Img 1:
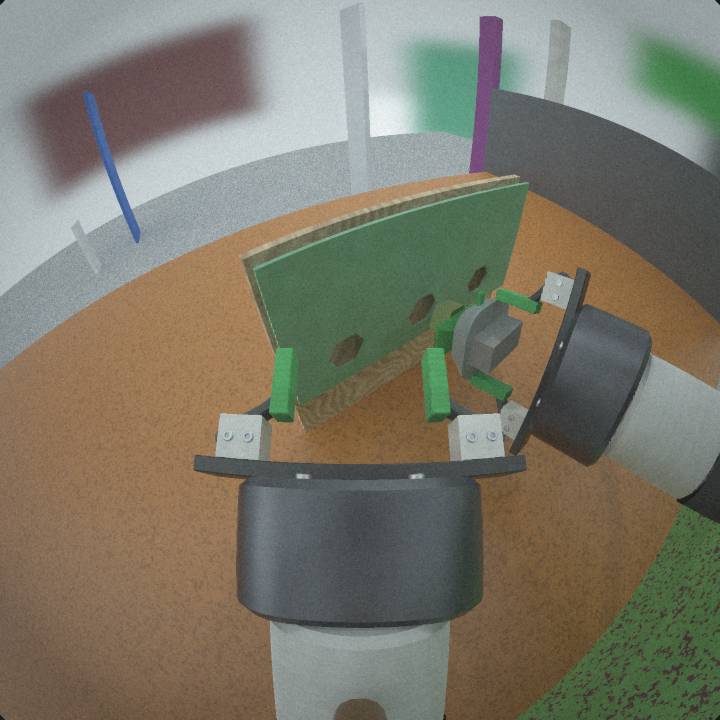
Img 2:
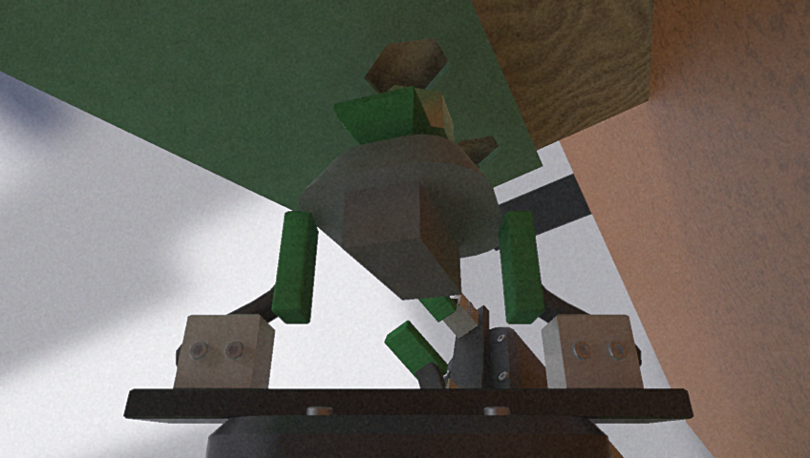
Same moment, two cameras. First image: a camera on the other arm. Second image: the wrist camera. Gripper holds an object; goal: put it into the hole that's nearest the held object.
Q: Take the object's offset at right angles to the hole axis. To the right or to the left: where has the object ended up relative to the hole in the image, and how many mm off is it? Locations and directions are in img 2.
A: To the left, 3.7 mm

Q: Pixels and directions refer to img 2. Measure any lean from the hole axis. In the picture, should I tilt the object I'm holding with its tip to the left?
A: Yes

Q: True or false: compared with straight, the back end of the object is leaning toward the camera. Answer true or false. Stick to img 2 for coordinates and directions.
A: true

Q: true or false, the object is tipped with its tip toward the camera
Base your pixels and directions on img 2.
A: false

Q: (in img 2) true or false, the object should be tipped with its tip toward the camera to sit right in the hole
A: true

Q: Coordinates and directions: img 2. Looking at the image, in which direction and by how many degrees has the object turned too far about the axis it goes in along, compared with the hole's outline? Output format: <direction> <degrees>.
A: clockwise 7.8

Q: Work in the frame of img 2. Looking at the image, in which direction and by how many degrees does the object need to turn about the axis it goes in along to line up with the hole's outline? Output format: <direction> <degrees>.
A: counterclockwise 7.8
